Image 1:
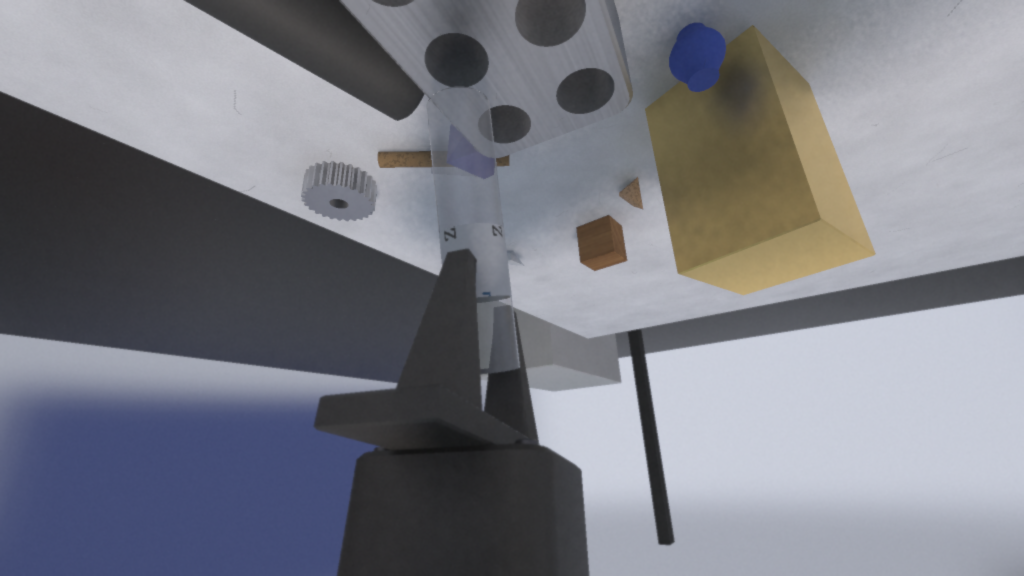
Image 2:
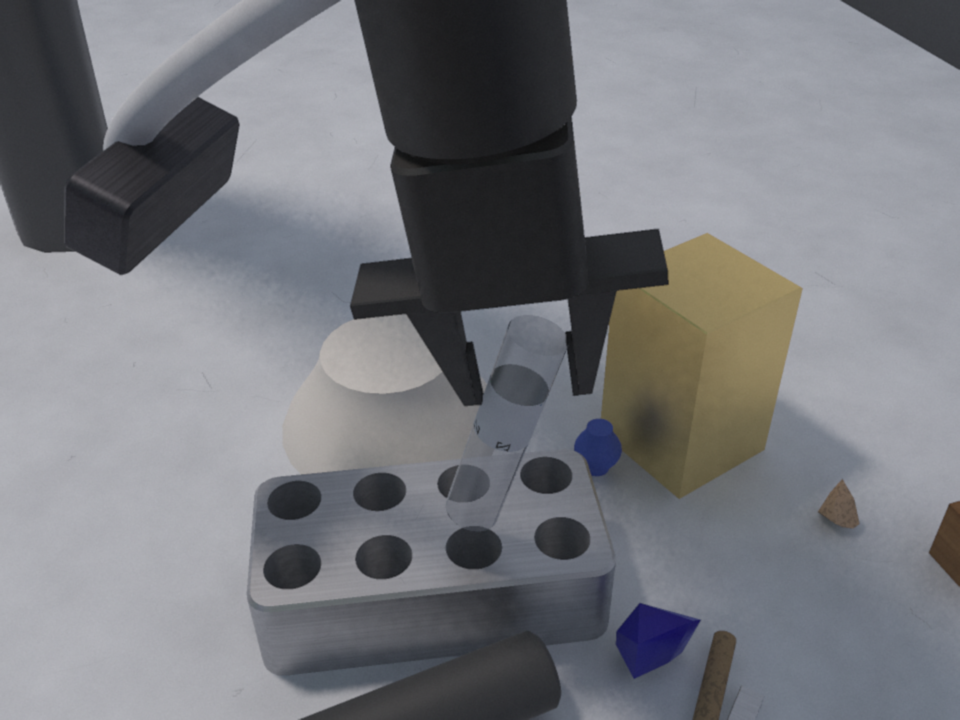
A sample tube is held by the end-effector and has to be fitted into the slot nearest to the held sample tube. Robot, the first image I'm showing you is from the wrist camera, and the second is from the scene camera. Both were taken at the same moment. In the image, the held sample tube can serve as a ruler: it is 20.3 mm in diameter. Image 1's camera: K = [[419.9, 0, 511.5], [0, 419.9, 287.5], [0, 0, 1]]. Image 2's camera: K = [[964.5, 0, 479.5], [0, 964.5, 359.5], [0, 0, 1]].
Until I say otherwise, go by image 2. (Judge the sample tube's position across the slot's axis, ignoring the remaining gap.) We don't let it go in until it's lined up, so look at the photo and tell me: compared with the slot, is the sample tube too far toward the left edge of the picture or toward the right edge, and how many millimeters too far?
Toward the left edge, 0.6 mm
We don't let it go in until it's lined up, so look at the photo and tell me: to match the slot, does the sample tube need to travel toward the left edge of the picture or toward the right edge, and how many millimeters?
Toward the right edge, 0.6 mm
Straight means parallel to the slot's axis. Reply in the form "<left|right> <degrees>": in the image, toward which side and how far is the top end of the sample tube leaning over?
right 15.2
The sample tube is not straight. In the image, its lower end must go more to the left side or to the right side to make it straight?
right
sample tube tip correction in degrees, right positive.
15.2
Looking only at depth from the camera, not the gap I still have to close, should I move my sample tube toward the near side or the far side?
Toward the near side.
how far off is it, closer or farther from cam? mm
farther, 0.8 mm
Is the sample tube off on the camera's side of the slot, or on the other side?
the other side
